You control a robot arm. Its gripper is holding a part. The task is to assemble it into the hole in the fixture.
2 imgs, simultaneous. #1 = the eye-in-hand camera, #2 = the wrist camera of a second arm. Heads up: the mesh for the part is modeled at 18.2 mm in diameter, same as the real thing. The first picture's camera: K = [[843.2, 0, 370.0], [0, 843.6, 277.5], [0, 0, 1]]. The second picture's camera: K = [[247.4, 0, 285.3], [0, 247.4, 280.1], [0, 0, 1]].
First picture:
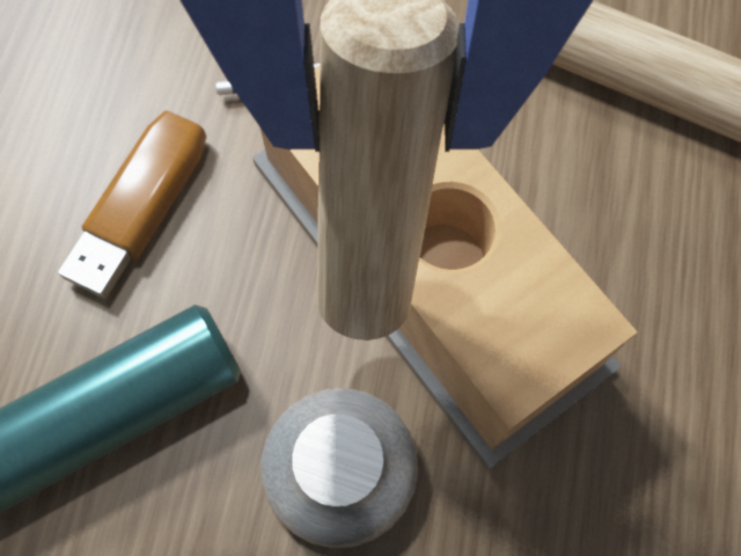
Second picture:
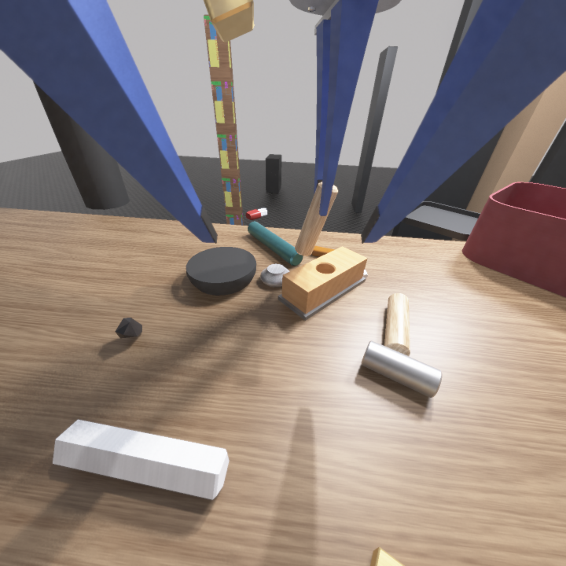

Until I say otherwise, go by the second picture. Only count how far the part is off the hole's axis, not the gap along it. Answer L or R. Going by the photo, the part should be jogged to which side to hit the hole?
R
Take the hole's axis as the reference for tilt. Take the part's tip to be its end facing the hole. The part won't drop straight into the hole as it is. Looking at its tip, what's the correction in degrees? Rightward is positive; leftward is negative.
+15°
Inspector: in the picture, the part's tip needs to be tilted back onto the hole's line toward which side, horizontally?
Right
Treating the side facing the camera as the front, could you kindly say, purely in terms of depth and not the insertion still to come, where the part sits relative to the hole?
Behind it
